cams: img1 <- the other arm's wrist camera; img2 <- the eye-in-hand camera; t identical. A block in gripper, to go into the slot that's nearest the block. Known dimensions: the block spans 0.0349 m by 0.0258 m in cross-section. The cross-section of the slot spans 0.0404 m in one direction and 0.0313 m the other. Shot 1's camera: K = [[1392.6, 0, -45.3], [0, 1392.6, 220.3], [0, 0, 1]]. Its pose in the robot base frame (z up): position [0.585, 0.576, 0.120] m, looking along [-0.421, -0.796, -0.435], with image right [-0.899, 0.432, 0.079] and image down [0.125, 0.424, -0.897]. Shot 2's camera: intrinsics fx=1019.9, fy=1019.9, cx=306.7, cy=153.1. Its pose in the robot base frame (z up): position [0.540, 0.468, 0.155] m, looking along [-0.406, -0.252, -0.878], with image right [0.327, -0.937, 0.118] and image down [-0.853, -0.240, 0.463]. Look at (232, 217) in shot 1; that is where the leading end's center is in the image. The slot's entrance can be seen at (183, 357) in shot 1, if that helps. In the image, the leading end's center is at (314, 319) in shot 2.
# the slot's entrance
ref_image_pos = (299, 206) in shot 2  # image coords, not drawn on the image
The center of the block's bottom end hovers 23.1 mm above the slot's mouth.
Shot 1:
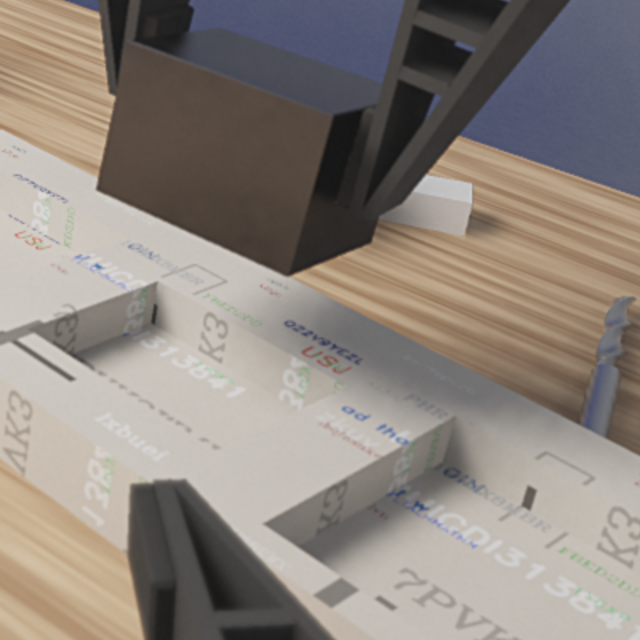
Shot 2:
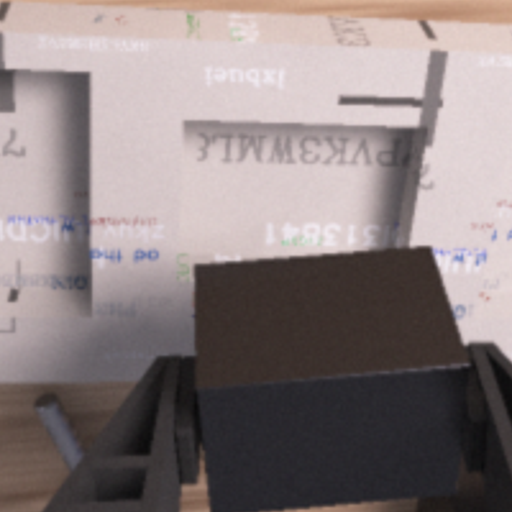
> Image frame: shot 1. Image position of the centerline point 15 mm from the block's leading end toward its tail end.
(255, 127)
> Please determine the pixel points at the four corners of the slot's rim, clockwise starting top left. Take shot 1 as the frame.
(26, 328), (157, 280), (346, 386), (216, 451)
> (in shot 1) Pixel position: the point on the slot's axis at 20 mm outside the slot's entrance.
(203, 245)
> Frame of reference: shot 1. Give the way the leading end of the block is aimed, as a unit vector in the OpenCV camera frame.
[-0.16, 0.91, 0.37]
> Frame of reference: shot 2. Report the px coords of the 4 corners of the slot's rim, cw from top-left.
(183, 119), (428, 127), (403, 283), (177, 281)
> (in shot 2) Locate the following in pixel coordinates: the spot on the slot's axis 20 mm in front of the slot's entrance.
(314, 272)
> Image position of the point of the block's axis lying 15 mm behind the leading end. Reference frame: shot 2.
(326, 392)
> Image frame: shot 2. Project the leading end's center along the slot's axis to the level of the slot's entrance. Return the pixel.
(298, 238)
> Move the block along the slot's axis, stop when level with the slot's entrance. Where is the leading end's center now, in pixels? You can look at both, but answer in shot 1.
(208, 345)
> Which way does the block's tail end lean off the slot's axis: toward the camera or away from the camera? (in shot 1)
Away
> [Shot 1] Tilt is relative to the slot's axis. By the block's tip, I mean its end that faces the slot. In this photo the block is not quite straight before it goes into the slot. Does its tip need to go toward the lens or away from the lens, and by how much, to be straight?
Away from the lens, 5°
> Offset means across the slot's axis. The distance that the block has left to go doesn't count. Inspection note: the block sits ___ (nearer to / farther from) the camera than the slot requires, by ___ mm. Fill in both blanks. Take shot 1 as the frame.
Farther from, 5.3 mm
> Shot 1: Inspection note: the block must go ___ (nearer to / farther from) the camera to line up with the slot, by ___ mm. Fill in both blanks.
Nearer to, 5.3 mm
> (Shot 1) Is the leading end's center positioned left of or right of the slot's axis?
Right
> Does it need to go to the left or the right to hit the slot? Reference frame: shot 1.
left
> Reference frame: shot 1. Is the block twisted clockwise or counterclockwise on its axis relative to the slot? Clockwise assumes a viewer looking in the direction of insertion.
Counterclockwise
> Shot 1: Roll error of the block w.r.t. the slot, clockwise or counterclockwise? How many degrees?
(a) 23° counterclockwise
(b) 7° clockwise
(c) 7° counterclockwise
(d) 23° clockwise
c
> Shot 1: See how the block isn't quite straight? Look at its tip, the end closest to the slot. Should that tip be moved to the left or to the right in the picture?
Right
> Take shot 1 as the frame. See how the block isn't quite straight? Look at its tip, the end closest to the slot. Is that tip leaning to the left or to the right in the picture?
Left
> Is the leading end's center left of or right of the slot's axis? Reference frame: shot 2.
Left
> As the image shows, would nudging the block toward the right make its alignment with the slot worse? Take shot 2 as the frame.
No
